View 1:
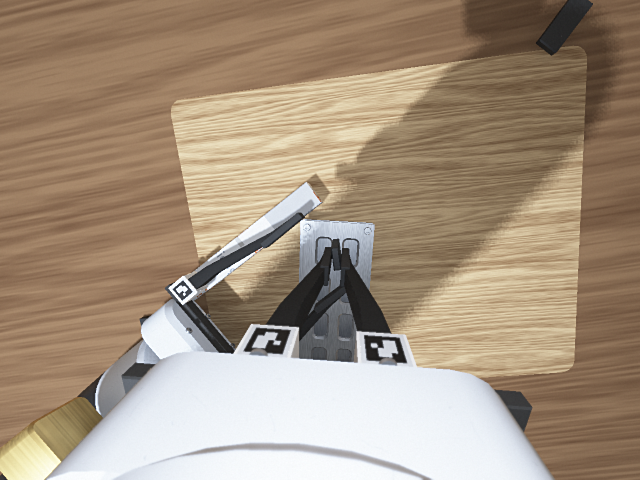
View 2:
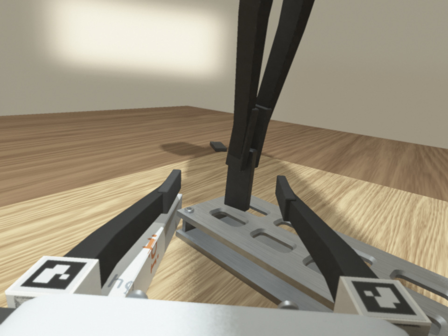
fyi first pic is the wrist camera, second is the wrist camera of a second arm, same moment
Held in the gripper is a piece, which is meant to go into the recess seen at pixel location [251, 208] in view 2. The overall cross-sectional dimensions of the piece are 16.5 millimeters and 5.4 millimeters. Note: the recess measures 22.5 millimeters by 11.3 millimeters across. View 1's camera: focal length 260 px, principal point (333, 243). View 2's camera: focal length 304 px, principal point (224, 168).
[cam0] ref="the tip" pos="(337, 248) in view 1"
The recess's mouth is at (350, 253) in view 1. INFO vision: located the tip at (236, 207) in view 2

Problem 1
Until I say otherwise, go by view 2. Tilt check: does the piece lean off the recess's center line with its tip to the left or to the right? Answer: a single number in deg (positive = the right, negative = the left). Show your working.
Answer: Tip at (236, 207)
20 mm back along its center line: (239, 178)
If it were straight, that would be at (239, 178)
The difference has a component of 0.2 px to the right
At about 1.58 px/mm, that's 0.2 / 1.58 = 0.1 mm
Its rear end leans asin(0.1 / 20) = 0° that way
Answer: 0
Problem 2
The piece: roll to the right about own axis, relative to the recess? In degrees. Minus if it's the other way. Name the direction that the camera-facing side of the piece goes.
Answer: 11
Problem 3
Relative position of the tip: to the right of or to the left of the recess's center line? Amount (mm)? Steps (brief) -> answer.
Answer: Tip at (236, 207), recess at (251, 208)
Gap along the axis ≈ 1.9 mm
Pushed straight in, it lands at (236, 210)
Its miss has a component of 15.1 px to the left
Scale that way ≈ 1.51 px/mm
Offset = 15.1 / 1.51 = 10.0 mm
Answer: 10.0 mm left
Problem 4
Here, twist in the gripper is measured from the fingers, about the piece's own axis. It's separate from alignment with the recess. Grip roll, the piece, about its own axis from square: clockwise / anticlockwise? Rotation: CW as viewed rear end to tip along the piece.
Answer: anticlockwise
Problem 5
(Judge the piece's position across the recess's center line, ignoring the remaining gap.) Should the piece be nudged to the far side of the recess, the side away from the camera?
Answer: Yes
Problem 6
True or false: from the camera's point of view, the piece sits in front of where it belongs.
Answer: True
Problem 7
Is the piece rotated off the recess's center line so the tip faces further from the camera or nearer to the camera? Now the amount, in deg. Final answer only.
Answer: 0°
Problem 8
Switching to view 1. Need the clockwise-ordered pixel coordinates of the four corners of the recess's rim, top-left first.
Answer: (344, 239), (357, 240), (356, 266), (342, 265)
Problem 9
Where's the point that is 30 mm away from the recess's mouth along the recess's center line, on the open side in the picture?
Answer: (351, 261)
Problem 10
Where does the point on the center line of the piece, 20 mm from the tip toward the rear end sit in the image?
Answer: (336, 253)
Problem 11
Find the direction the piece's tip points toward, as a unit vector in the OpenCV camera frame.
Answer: [0.04, -0.16, 0.99]
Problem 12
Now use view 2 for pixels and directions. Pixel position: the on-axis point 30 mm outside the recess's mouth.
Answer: (257, 165)
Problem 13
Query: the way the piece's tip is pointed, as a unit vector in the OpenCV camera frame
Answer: [-0.10, 0.95, 0.29]
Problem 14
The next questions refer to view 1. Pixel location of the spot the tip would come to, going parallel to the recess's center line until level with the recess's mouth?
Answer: (337, 248)
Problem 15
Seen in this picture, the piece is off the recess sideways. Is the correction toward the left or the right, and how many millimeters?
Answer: Toward the right, 10.9 mm
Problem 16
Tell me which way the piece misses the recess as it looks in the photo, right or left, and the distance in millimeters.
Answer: Left, 10.9 millimeters
